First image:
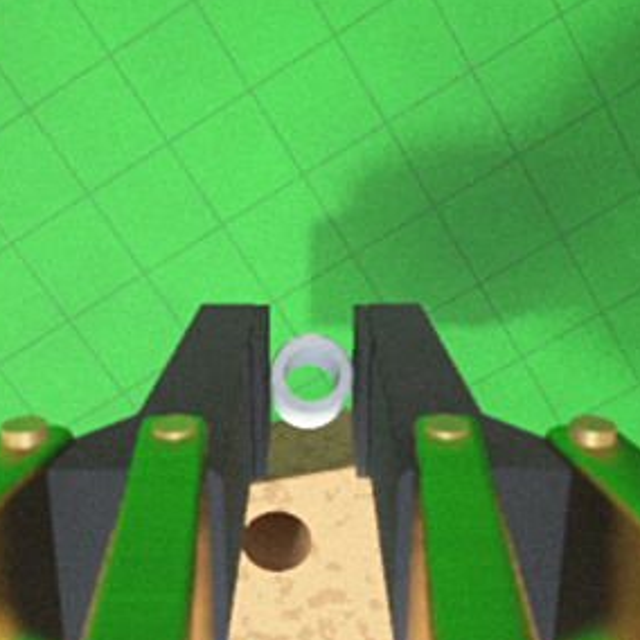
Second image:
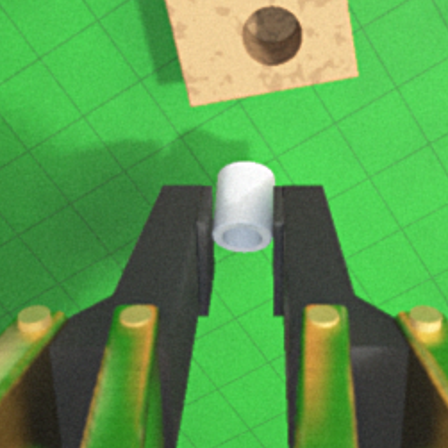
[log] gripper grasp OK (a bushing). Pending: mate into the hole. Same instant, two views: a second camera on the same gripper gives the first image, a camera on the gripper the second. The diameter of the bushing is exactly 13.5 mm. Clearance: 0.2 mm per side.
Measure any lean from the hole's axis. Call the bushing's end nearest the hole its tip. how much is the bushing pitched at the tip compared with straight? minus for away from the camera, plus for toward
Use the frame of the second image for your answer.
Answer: +31.8°
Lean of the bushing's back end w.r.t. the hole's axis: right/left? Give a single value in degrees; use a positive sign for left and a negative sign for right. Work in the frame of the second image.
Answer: 0.8
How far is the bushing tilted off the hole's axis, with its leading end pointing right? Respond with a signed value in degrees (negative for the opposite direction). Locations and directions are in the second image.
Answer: 0.8
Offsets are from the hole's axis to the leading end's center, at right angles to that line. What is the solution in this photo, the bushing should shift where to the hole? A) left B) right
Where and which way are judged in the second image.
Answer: B
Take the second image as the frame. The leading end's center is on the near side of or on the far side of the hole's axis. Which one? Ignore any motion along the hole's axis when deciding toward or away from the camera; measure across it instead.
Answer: far side
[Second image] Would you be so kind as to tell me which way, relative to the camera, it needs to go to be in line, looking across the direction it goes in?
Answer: Toward the camera
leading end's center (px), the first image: [308, 389]
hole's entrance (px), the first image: [276, 541]
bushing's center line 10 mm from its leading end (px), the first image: [310, 380]
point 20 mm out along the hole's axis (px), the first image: [272, 605]
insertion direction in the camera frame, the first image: [-0.02, -0.31, 0.95]
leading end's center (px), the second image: [246, 179]
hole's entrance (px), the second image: [272, 36]
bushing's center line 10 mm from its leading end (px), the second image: [243, 215]
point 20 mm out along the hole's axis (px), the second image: [273, 56]
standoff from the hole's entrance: 3.7 mm
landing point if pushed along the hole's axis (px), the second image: [246, 173]
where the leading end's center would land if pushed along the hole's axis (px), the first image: [308, 382]
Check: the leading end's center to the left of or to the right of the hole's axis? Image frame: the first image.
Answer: right
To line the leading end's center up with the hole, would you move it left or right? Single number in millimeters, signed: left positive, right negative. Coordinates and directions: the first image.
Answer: 4.6
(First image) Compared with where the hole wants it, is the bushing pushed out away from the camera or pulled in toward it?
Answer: Pulled in
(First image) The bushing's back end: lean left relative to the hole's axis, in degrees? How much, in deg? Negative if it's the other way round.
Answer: -0.6
